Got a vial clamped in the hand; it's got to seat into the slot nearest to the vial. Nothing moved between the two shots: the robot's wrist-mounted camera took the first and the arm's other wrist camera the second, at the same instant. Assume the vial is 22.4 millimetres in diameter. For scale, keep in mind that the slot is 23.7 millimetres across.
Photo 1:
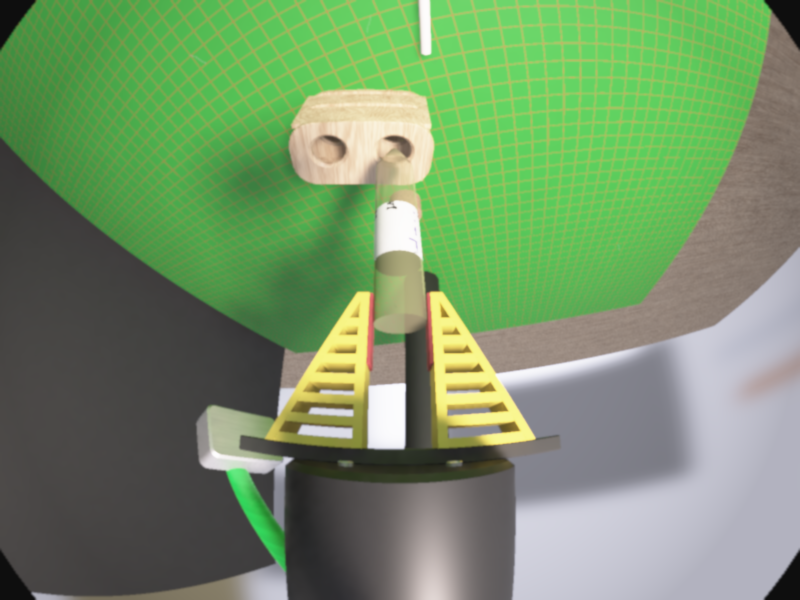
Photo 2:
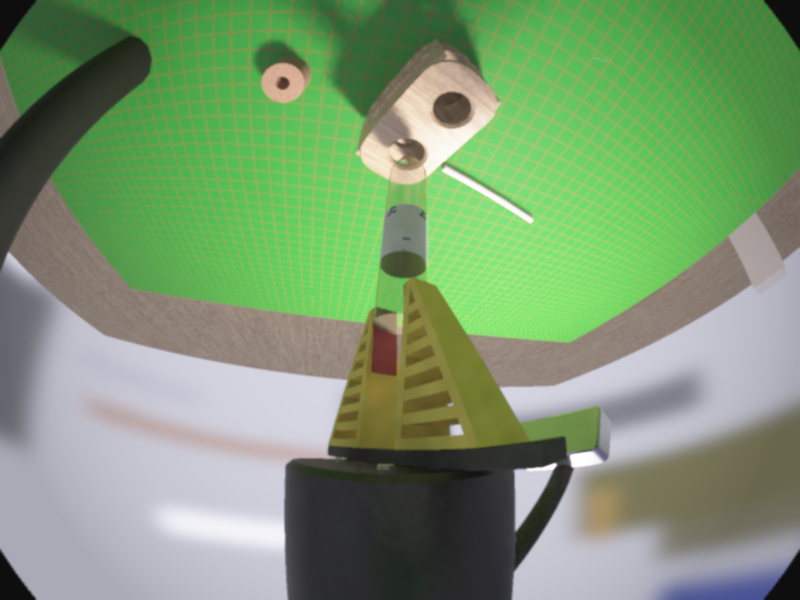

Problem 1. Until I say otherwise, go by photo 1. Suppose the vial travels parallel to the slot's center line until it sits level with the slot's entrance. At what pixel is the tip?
(393, 150)

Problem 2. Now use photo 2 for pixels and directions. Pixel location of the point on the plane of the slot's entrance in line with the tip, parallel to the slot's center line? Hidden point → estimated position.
(409, 155)

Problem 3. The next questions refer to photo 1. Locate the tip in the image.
(393, 151)

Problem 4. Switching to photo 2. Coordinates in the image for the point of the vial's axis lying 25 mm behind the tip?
(407, 178)

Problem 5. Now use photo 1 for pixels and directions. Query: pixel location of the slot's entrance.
(394, 151)

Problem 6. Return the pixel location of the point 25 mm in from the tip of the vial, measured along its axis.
(394, 174)

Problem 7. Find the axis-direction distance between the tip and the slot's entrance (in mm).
1.2 mm

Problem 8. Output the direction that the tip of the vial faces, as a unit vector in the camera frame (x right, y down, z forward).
[-0.04, -0.90, 0.44]

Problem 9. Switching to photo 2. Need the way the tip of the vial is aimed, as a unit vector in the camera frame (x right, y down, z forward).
[0.05, -0.88, 0.47]

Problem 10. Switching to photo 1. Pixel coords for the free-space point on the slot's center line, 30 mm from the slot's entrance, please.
(393, 179)

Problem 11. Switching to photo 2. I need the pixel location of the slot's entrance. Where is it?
(407, 154)

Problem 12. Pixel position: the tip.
(409, 156)

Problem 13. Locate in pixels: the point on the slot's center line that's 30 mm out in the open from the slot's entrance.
(408, 181)

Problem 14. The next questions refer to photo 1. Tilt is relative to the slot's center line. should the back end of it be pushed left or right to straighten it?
left

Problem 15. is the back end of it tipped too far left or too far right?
right

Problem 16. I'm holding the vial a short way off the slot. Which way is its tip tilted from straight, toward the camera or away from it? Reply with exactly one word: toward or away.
toward

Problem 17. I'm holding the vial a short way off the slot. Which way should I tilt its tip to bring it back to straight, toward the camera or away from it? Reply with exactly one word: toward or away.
away
